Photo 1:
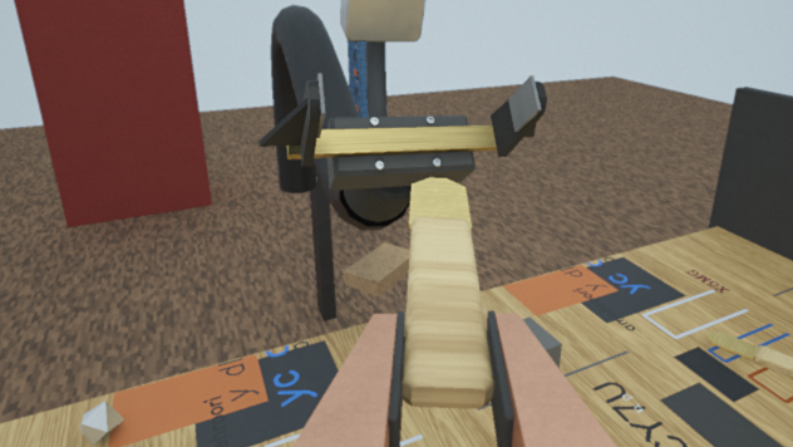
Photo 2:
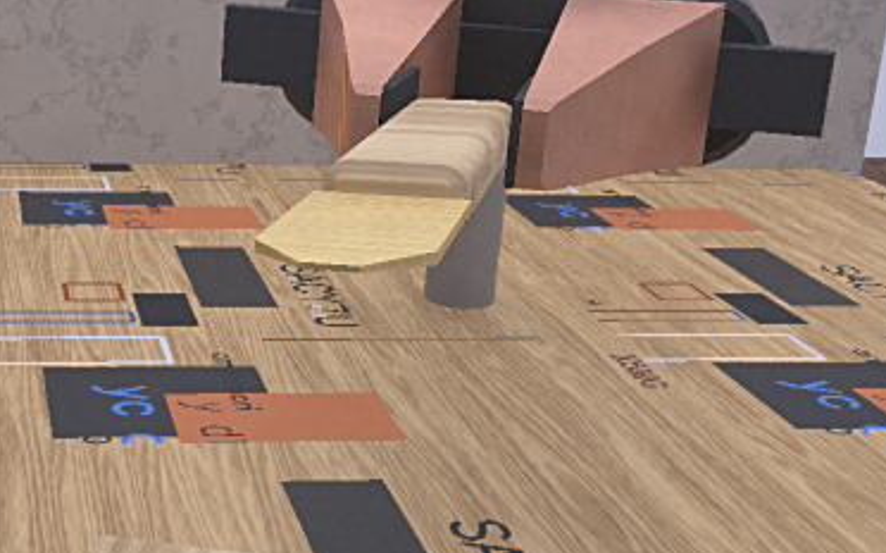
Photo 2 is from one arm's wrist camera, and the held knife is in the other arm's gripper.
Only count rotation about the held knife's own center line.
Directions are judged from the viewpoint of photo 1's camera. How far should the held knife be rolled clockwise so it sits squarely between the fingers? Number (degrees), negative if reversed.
-3
